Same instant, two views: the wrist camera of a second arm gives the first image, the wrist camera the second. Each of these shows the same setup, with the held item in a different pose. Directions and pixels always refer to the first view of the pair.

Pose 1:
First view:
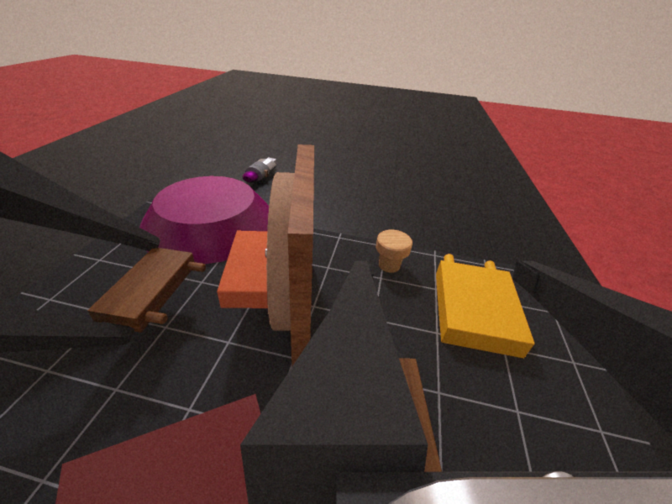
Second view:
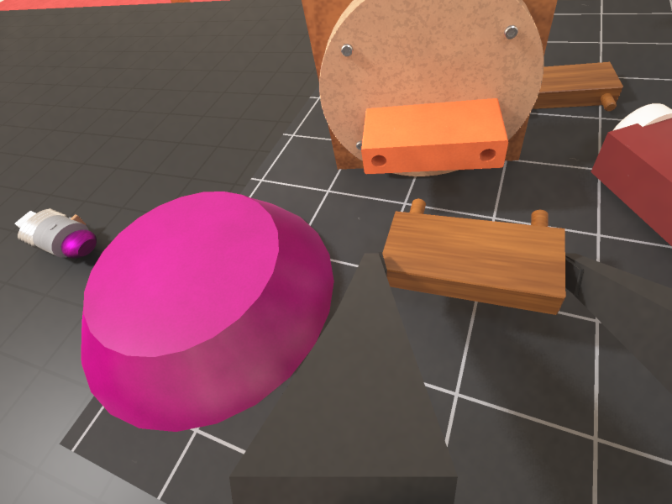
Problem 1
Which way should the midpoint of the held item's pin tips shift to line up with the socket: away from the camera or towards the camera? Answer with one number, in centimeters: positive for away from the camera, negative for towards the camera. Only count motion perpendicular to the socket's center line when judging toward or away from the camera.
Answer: +0.71

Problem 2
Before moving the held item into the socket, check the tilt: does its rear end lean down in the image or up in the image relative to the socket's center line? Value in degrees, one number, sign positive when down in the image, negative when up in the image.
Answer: -8

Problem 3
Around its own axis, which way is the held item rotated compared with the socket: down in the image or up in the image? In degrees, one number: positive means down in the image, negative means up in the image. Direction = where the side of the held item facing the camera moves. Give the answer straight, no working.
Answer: -2

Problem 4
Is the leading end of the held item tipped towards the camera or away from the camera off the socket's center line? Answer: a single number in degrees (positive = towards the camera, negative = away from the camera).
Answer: +9

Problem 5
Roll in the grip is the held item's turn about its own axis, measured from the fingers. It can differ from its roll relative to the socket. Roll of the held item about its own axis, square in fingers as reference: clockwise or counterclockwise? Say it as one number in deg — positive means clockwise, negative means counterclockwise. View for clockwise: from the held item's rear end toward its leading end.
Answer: -12
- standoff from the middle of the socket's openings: 2.26 cm

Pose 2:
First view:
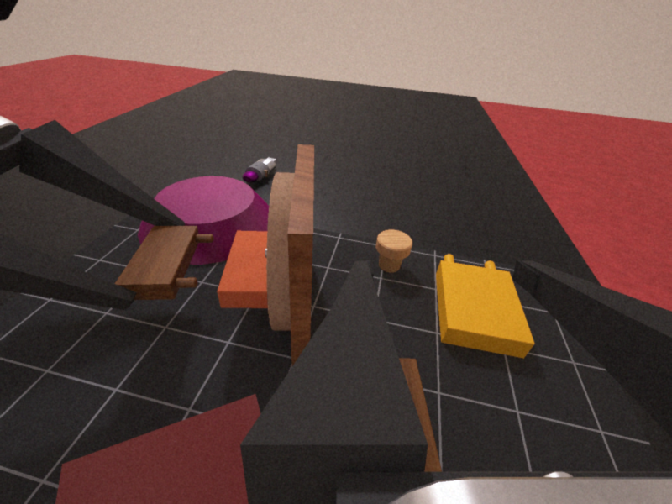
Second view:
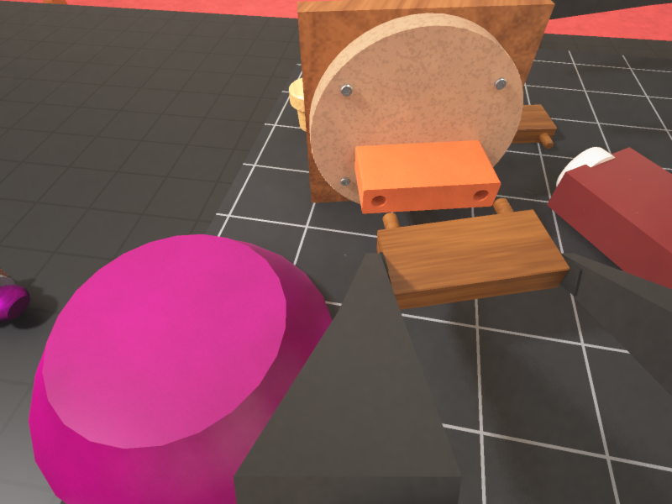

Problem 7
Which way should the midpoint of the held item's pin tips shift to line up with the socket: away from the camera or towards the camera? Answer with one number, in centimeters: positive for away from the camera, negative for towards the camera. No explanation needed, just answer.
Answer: +0.55

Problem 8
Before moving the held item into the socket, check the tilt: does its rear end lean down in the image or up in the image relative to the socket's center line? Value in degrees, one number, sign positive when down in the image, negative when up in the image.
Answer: +2

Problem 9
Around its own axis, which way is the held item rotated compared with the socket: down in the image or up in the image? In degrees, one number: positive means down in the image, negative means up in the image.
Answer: -3

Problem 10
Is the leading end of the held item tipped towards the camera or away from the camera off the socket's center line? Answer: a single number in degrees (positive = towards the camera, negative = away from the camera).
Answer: -2

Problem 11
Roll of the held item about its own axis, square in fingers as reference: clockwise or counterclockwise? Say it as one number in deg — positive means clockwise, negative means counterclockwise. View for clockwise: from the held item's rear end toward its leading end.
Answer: -3
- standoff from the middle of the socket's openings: 1.32 cm

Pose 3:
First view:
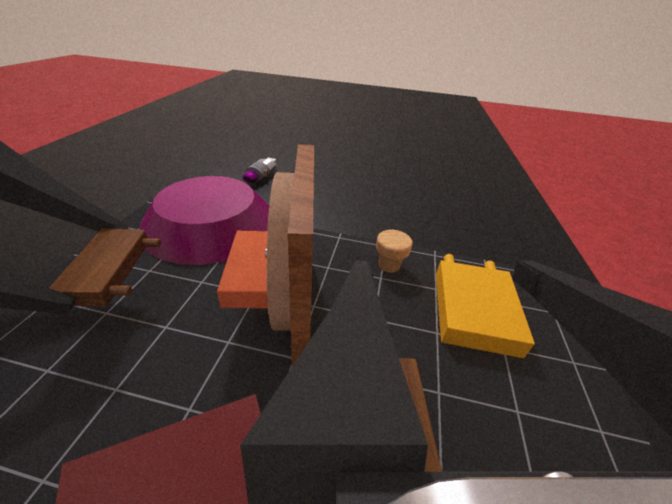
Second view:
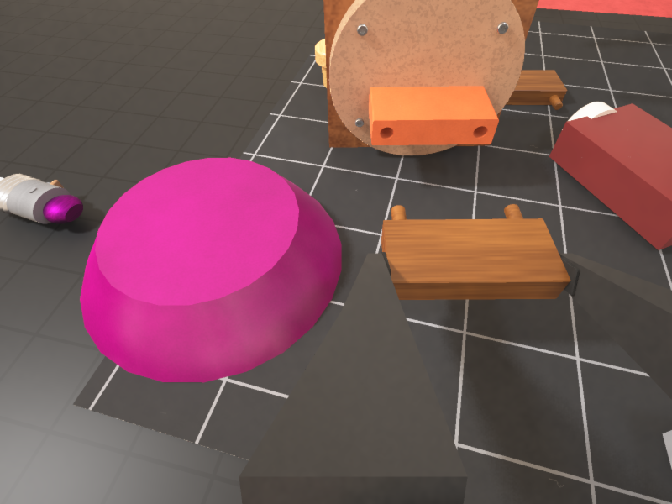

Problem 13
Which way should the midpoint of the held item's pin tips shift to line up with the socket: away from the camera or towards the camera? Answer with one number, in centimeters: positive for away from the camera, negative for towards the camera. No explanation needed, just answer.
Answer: +0.03

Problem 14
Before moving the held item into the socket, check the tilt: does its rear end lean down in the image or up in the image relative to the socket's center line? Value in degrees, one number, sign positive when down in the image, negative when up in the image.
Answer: 0

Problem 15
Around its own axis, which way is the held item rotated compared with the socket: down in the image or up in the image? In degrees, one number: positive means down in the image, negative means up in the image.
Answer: 0

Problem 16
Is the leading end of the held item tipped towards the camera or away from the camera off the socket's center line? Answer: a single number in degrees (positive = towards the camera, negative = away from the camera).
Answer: 0

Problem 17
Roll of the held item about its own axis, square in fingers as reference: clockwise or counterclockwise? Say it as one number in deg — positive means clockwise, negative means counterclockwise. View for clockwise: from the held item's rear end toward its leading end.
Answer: -1
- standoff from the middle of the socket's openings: 4.97 cm
